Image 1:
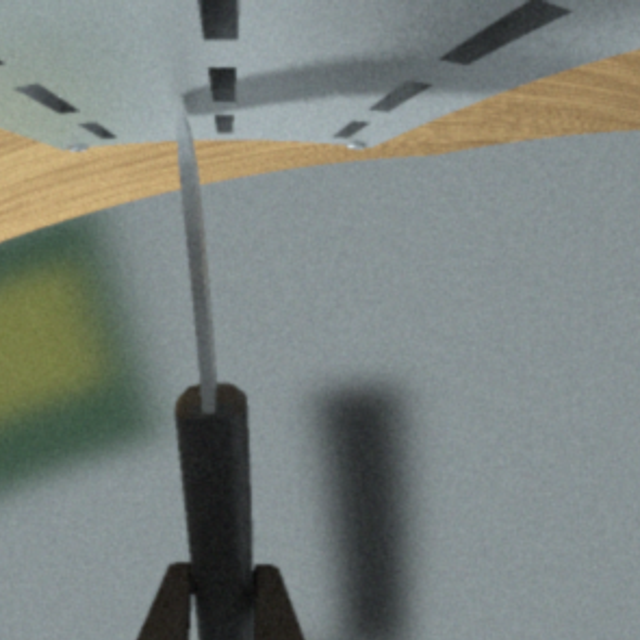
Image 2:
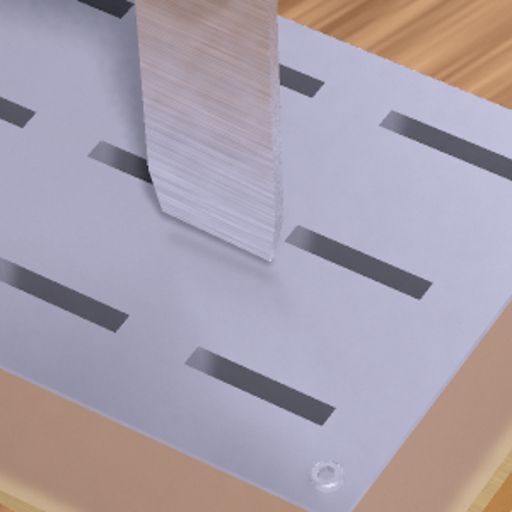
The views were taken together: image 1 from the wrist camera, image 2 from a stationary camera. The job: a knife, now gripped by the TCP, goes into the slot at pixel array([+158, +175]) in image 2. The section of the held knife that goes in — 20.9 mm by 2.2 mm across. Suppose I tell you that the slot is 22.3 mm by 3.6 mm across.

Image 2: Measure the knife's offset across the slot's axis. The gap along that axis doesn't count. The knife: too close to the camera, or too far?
Too close
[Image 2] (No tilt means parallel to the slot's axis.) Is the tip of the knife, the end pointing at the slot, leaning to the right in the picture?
No
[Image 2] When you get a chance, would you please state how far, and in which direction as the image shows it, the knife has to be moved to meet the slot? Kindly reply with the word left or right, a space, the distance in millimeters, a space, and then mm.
left 6.9 mm
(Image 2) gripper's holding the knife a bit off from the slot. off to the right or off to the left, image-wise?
to the right
